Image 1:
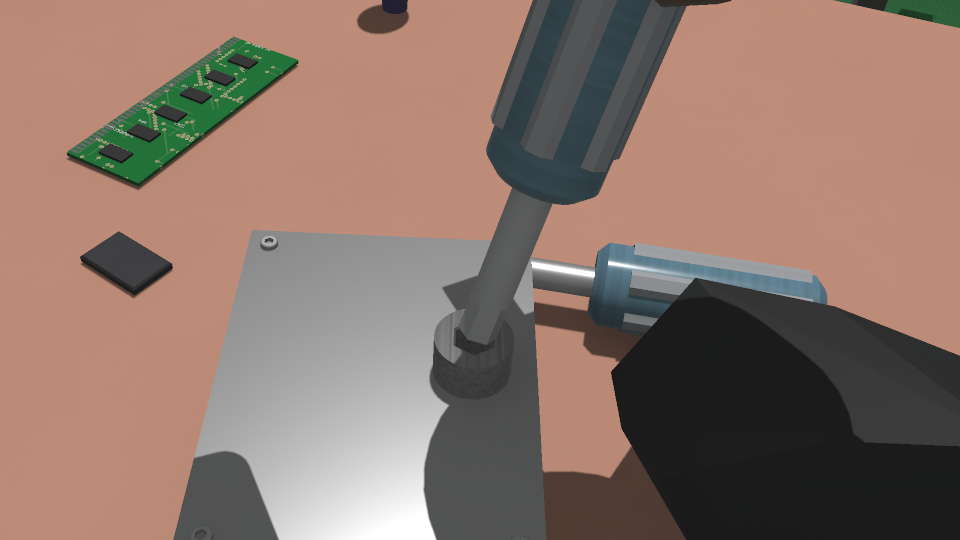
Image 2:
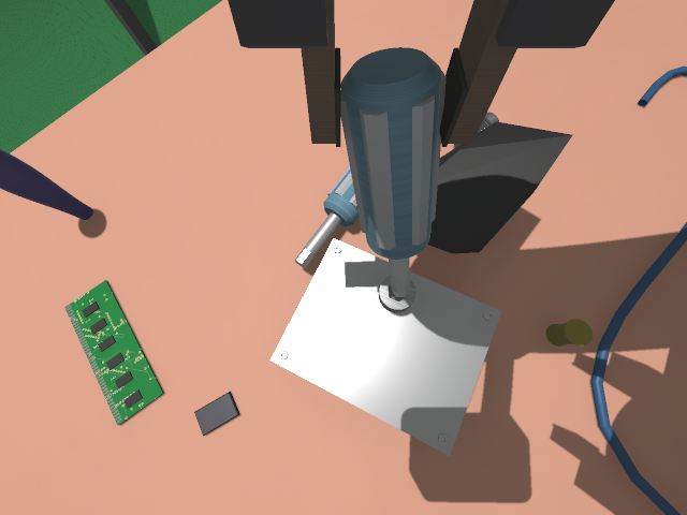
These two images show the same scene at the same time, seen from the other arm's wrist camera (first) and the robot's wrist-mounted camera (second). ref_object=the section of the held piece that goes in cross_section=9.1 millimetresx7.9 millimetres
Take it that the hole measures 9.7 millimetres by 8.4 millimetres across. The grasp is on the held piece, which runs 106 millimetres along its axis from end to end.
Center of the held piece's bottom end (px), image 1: (476, 334)
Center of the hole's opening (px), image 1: (474, 337)
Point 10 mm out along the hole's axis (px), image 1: (476, 307)
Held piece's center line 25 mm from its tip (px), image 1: (513, 241)
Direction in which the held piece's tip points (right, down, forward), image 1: [-0.32, 0.83, 0.46]
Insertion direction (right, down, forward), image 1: [-0.06, 0.72, 0.69]
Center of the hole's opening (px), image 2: (397, 291)
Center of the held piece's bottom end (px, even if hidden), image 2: (400, 290)
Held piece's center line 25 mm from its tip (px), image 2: (399, 261)
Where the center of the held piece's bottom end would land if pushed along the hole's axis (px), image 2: (400, 291)
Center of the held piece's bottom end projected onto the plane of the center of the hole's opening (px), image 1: (476, 341)

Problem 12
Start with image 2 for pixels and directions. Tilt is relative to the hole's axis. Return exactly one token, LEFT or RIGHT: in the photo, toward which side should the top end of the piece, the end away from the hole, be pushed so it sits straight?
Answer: RIGHT

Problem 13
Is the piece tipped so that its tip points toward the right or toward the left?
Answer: Its tip points toward the right.

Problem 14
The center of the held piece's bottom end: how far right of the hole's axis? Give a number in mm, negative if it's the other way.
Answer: 1.2

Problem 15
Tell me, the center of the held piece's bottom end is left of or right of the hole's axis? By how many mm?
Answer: 1.2 mm right

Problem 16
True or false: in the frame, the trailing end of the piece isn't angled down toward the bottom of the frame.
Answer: True

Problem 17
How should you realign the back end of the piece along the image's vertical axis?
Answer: Tilt it down

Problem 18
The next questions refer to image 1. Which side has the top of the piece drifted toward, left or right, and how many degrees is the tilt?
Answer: Right, 15°

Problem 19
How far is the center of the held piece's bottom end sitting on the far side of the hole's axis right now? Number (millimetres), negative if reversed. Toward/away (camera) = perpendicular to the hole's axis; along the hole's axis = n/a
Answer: -1.2

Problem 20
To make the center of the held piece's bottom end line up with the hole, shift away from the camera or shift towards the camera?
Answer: Away
